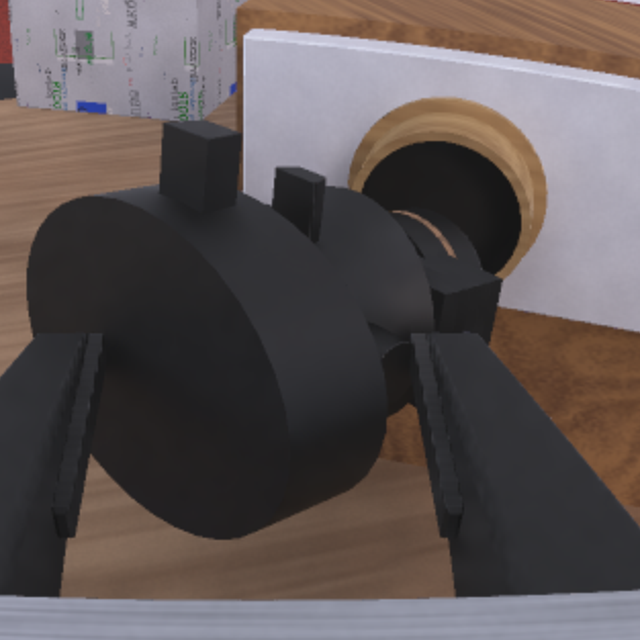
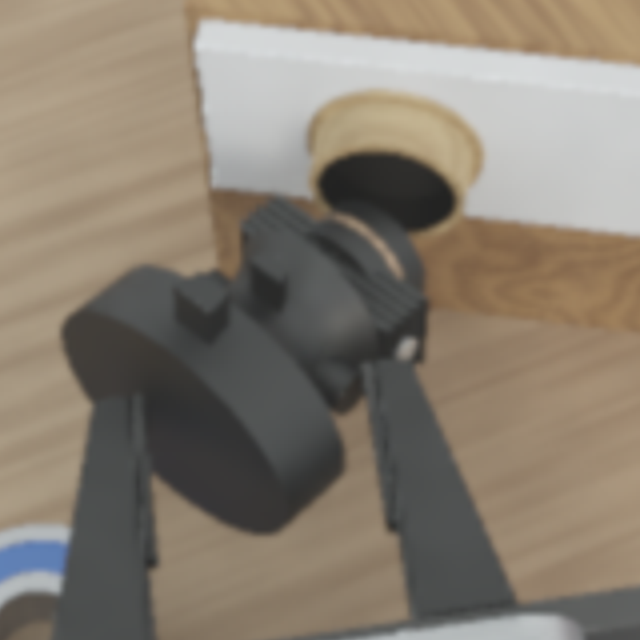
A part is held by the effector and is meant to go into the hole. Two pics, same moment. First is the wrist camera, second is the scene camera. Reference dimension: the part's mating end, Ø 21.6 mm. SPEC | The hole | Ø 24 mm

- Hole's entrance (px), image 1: (439, 218)
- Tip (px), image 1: (427, 282)
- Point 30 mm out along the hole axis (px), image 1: (405, 321)
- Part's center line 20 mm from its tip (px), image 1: (326, 310)
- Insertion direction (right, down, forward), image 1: [0.29, -0.56, 0.77]
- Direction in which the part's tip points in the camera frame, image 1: [0.76, -0.26, 0.60]
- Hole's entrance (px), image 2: (386, 193)
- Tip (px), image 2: (380, 252)
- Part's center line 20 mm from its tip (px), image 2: (298, 319)
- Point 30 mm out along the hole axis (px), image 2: (358, 344)
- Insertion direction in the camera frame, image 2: [0.14, -0.77, 0.62]
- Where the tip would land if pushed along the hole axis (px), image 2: (387, 215)
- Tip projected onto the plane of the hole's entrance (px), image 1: (434, 259)
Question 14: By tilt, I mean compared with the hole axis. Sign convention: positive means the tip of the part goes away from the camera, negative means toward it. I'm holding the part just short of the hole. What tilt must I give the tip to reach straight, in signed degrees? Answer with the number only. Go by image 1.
-3
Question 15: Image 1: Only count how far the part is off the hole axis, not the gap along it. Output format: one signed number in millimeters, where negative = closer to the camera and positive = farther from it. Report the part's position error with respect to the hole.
6.5
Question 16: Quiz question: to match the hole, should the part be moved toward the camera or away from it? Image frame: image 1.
Toward it
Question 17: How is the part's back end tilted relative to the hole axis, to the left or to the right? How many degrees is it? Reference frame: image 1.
34 degrees left
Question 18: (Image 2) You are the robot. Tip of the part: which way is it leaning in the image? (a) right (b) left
a
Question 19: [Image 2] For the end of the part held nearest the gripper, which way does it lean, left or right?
left
